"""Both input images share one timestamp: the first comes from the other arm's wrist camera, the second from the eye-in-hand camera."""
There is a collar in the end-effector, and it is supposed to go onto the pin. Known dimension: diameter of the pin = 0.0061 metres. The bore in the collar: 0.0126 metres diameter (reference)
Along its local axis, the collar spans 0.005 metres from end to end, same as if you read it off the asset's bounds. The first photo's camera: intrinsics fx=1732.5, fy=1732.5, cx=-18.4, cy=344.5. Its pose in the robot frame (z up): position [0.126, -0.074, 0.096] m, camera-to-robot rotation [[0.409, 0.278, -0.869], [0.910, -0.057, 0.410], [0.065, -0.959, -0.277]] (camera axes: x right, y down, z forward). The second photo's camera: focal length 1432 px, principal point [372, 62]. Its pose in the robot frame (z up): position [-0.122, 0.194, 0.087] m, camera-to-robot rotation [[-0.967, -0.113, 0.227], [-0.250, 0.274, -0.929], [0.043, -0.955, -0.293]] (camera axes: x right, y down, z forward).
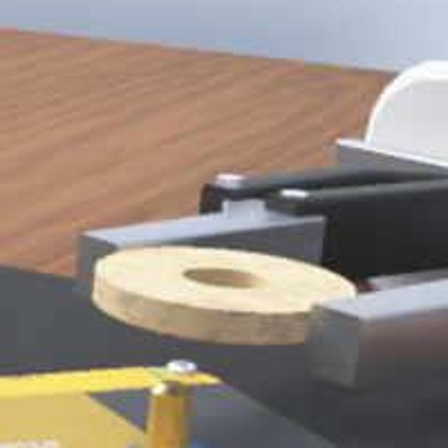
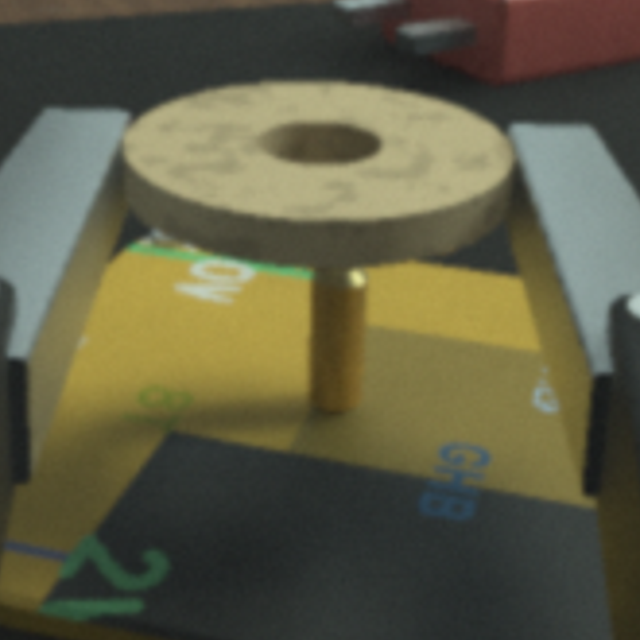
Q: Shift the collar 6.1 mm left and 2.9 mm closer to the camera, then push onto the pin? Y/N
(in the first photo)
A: Yes. It's already straight, so go ahead.
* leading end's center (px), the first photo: [221, 309]
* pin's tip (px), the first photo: [172, 382]
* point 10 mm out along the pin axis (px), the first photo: [179, 318]
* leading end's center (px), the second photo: [318, 187]
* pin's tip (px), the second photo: [340, 265]
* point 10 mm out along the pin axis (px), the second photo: [343, 178]
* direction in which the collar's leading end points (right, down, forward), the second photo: [-0.04, 0.96, 0.29]
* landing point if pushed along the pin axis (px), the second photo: [314, 290]
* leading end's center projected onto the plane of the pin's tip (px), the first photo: [213, 381]
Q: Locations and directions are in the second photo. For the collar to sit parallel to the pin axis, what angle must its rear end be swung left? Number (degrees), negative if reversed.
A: 0
